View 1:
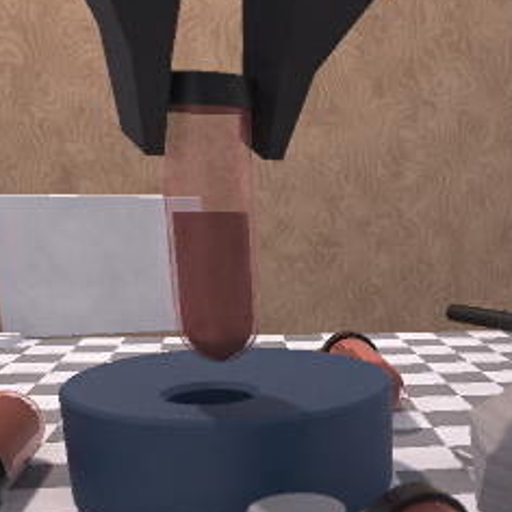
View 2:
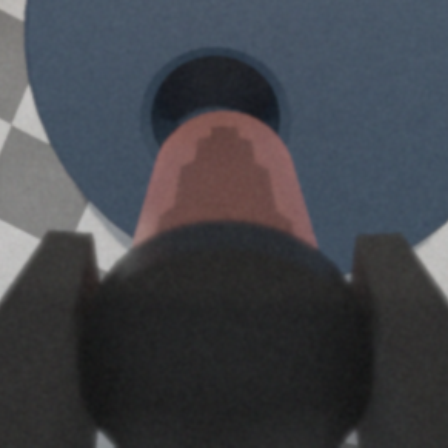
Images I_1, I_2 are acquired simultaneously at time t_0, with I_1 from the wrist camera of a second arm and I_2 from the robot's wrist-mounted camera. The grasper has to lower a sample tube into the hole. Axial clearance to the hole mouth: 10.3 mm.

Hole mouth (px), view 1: (210, 392)
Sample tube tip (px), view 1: (220, 360)
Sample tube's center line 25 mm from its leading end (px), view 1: (214, 271)
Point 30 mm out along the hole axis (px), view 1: (203, 289)
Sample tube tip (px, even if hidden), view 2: (224, 160)
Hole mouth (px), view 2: (215, 121)
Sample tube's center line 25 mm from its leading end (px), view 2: (224, 208)
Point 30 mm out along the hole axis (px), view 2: (213, 168)
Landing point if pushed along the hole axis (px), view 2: (224, 145)
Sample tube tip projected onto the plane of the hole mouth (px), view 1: (222, 395)
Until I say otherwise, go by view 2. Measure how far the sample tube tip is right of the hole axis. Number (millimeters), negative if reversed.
2
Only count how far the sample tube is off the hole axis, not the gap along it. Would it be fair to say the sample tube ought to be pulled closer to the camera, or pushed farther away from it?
pulled
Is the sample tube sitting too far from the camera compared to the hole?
Yes
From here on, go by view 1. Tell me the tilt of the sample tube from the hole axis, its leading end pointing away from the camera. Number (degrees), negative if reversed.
-0.2
